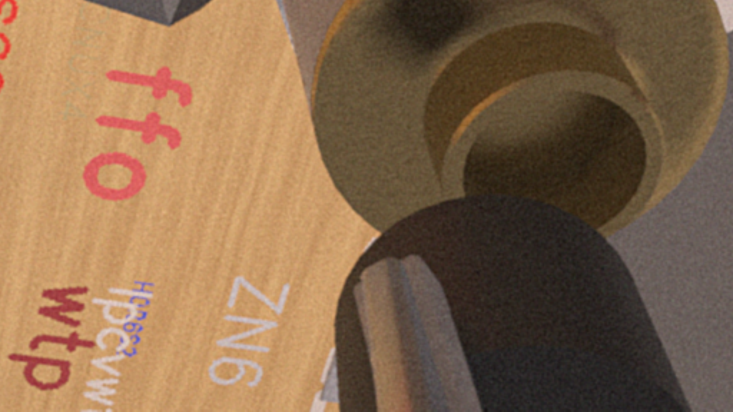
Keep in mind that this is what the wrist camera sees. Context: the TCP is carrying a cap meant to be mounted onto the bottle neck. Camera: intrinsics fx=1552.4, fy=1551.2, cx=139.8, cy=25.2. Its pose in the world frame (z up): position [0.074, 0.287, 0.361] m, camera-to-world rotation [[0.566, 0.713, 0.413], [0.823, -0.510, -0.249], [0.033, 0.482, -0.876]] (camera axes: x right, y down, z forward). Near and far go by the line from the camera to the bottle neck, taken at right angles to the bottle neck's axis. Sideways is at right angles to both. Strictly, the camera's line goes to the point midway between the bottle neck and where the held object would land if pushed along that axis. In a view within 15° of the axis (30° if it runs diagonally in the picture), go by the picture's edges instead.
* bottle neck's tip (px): (554, 169)
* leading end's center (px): (486, 330)
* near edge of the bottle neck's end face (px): (522, 86)
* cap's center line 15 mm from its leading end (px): (504, 405)
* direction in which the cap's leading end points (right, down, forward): [0.08, -0.33, 0.94]
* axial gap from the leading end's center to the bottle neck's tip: 36.4 mm
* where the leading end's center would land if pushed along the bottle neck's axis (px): (424, 152)
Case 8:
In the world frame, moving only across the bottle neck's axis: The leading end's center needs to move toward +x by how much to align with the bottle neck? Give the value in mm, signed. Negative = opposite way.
12.8
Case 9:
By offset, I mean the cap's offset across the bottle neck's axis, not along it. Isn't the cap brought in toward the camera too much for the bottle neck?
Yes
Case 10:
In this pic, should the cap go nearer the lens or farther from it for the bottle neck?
Farther
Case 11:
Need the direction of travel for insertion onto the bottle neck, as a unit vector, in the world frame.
[0.00, 0.00, -1.00]
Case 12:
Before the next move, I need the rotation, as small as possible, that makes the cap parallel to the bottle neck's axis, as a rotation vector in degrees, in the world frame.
[0, 11, 0]
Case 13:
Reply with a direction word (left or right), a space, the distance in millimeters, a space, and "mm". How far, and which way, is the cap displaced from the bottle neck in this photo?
left 15.0 mm
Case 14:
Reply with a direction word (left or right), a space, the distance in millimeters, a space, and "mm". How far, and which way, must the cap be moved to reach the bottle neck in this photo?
right 15.0 mm
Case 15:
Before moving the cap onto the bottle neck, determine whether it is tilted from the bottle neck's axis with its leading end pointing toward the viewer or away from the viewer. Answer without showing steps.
away
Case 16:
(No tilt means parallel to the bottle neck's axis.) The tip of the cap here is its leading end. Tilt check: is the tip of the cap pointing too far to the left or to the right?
right
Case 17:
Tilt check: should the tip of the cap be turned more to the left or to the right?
left
